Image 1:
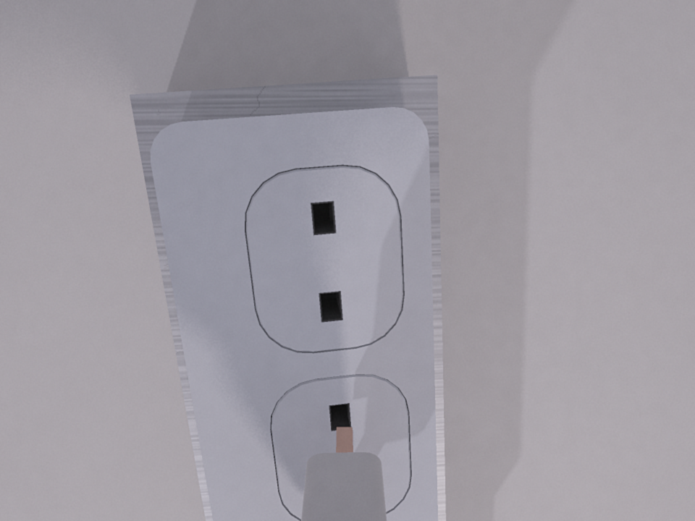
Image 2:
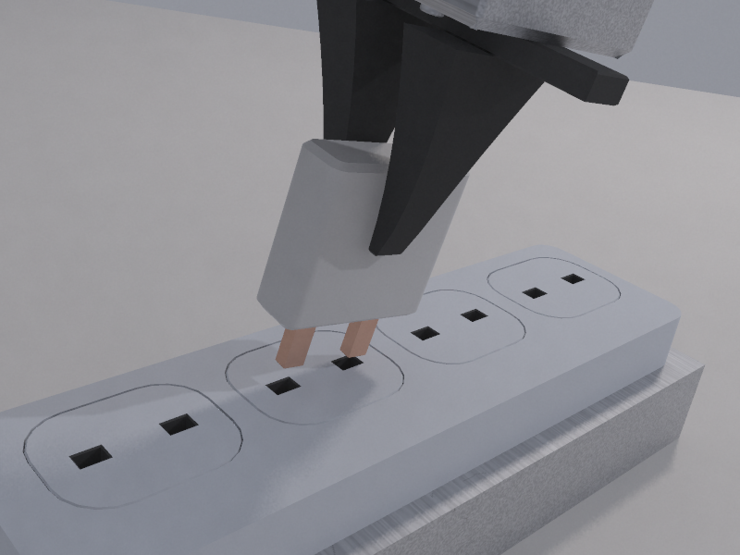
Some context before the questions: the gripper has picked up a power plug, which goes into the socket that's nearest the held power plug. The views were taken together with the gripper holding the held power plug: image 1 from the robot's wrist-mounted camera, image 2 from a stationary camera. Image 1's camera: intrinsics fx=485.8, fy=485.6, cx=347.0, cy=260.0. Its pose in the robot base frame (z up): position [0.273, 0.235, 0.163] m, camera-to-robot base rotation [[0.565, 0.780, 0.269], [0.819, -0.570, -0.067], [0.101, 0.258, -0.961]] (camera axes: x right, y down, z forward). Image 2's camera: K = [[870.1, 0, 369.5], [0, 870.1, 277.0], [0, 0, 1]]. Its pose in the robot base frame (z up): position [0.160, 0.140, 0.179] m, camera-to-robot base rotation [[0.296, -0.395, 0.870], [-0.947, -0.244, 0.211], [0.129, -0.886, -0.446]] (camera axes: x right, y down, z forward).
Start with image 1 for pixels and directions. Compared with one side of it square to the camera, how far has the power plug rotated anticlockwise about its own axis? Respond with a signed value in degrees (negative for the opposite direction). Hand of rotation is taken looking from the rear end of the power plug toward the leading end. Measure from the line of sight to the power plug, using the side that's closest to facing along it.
1
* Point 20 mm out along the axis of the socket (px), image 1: (351, 509)
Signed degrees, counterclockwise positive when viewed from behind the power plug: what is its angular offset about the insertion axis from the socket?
-2
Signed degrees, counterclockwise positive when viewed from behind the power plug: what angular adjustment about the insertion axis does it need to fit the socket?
+2
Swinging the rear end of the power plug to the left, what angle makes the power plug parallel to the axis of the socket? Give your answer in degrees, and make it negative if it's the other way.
-6
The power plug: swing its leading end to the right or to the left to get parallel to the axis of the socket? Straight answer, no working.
Left
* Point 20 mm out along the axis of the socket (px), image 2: (324, 308)
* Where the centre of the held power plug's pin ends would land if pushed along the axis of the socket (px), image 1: (344, 457)
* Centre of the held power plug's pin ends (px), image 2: (321, 358)
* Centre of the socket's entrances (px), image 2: (316, 373)
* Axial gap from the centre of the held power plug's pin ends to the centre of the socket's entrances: 0.4 cm
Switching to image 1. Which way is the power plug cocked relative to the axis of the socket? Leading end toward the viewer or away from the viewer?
Toward
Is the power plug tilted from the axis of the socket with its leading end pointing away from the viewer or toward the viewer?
Toward
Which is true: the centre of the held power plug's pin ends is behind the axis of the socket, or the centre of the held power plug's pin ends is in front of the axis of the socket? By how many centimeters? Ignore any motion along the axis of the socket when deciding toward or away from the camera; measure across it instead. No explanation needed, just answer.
Behind, 0.1 cm
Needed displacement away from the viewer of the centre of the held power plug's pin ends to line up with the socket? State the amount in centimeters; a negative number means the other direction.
-0.1
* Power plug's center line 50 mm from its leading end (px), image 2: (380, 189)
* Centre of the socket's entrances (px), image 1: (343, 453)
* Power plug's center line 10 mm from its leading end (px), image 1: (346, 500)
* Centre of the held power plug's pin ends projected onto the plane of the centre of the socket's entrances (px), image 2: (319, 371)
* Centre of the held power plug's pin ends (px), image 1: (345, 467)
